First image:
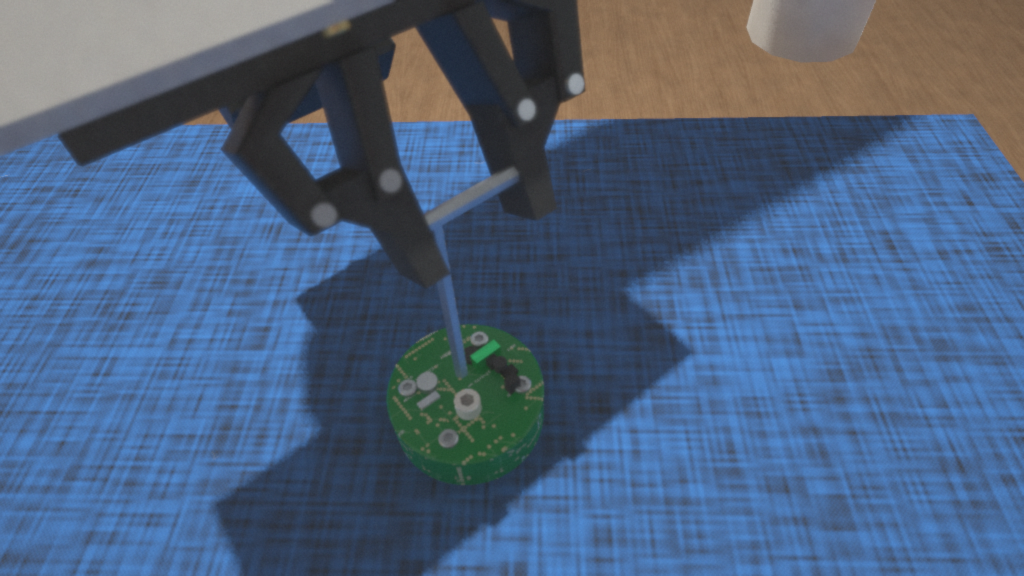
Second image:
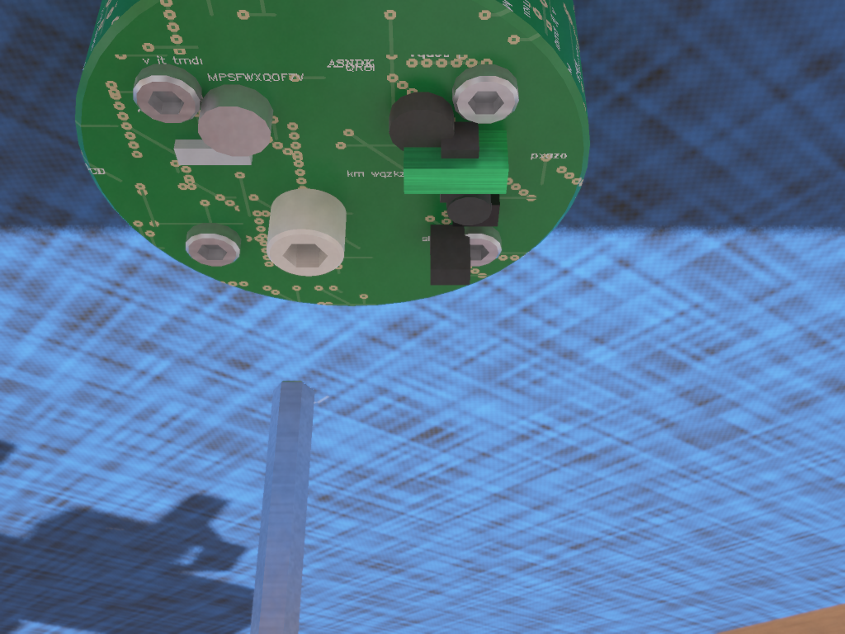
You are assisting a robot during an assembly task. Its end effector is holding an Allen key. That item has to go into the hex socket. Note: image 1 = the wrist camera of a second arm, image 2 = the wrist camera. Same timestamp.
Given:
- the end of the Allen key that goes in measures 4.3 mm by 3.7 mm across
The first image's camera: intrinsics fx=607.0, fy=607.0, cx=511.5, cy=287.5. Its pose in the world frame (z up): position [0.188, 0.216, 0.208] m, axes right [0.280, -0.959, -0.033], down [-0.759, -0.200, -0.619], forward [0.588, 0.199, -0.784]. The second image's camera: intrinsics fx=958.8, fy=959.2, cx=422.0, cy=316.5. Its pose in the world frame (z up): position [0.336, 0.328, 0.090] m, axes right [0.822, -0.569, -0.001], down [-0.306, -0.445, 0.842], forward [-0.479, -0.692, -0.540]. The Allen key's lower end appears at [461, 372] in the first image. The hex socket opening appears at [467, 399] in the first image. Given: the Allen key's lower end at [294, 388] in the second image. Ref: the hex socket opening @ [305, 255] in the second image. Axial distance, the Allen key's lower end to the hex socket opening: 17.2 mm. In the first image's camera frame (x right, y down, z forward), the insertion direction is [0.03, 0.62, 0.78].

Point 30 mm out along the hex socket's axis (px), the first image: [457, 351]
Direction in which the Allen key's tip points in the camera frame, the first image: [0.03, 0.62, 0.78]
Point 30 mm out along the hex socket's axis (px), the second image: [284, 508]
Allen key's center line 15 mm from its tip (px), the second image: [282, 528]
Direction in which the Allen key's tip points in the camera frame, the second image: [0.00, -0.84, 0.54]
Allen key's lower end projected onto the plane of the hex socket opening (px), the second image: [305, 254]
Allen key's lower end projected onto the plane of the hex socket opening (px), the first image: [466, 399]
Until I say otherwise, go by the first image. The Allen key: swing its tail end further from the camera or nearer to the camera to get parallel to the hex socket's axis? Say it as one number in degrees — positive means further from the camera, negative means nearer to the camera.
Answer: 0
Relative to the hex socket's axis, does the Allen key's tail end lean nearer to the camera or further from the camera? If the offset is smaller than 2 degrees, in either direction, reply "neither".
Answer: neither
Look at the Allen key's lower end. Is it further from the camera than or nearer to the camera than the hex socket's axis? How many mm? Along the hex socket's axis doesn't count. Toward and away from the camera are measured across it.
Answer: 0 mm
